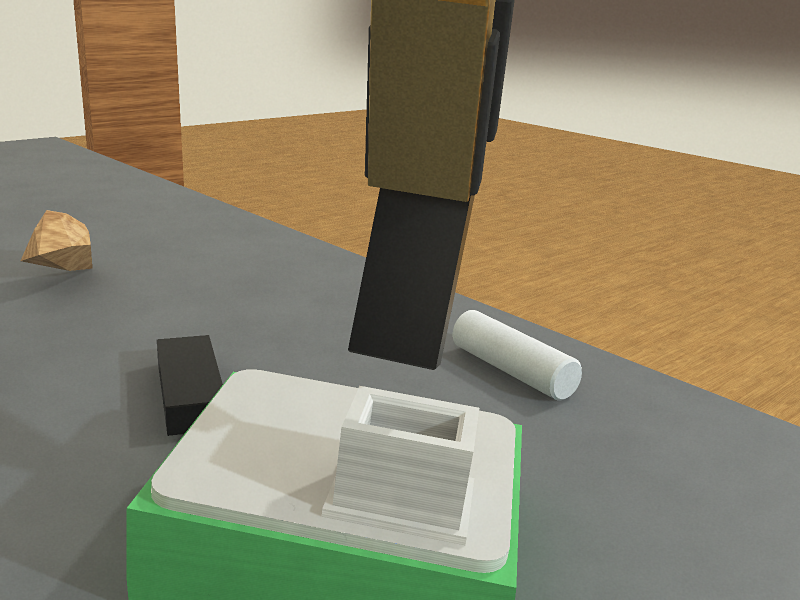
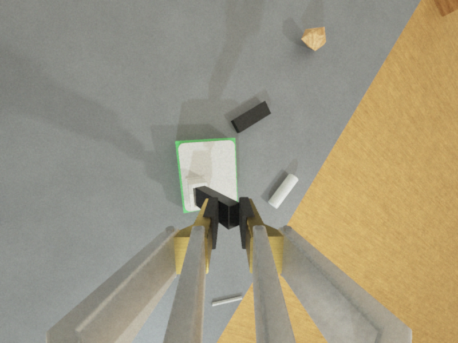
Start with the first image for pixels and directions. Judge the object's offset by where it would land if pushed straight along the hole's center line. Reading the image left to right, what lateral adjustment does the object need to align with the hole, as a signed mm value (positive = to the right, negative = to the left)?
+6.2 mm

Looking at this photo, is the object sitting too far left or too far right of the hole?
It's sitting too far left.

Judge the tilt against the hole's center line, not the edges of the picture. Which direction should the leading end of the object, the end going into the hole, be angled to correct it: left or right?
right

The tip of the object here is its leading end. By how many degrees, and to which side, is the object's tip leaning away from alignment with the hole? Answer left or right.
3 degrees, left

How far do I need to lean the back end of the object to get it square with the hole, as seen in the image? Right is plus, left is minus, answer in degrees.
-3°

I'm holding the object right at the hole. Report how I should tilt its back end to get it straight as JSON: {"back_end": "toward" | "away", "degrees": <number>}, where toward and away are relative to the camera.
{"back_end": "toward", "degrees": 19}

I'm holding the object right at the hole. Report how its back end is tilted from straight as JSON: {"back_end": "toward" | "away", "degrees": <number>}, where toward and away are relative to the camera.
{"back_end": "away", "degrees": 19}
